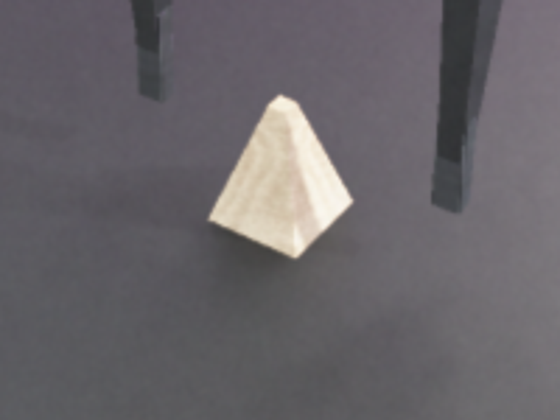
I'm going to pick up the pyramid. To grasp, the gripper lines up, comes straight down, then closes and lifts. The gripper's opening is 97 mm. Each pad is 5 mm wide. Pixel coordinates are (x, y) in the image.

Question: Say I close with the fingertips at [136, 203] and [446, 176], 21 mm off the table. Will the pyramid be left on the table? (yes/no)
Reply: yes
